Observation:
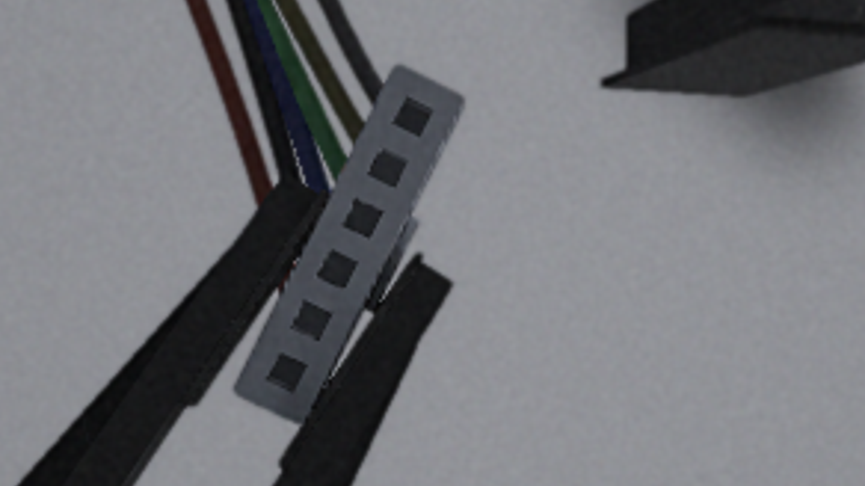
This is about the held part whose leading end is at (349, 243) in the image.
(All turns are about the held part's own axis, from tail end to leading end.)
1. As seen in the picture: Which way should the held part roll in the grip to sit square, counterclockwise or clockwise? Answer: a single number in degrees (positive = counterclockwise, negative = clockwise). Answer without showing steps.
-7
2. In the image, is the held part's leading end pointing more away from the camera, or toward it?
Toward
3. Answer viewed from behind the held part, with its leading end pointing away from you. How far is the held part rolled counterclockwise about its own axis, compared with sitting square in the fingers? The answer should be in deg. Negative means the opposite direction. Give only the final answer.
-7
